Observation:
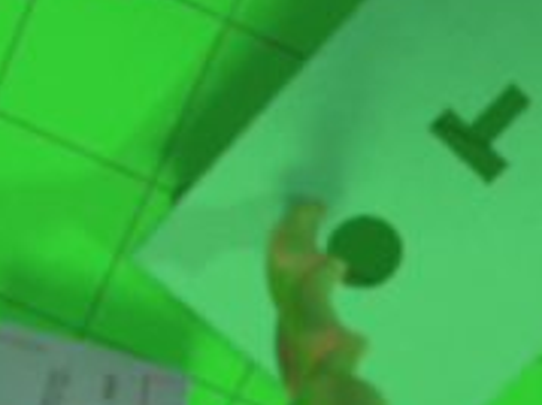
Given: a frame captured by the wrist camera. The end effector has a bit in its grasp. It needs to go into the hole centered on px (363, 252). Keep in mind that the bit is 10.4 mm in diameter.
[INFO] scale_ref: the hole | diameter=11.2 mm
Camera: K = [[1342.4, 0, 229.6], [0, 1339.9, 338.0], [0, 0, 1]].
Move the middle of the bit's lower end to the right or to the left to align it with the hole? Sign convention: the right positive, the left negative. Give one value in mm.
8.2

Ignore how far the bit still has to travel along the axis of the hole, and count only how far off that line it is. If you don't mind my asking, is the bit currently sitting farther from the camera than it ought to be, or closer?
closer

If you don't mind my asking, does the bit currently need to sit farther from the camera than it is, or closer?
farther
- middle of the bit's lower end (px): [296, 225]
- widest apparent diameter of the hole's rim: 79 px
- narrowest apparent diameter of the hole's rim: 73 px
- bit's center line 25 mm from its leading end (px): [308, 283]
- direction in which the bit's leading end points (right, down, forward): [-0.01, -0.37, 0.93]
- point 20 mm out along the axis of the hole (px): [380, 299]
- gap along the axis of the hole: 0.2 mm
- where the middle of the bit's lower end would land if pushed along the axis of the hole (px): [296, 225]
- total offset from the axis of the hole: 10.6 mm
